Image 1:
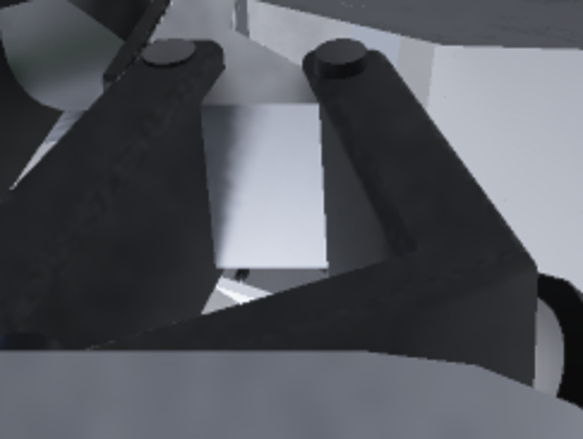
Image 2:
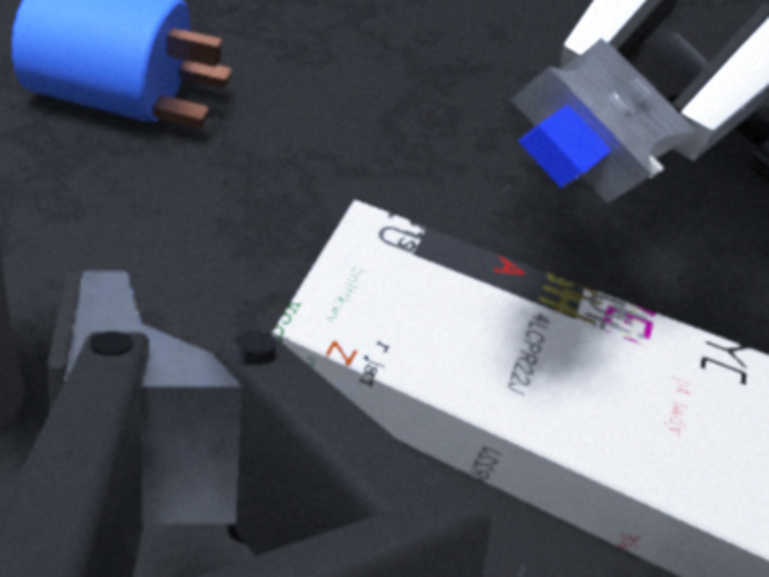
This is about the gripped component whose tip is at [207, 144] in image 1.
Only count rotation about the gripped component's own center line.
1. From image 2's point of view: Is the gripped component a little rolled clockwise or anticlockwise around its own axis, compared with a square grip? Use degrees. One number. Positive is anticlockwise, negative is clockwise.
-16
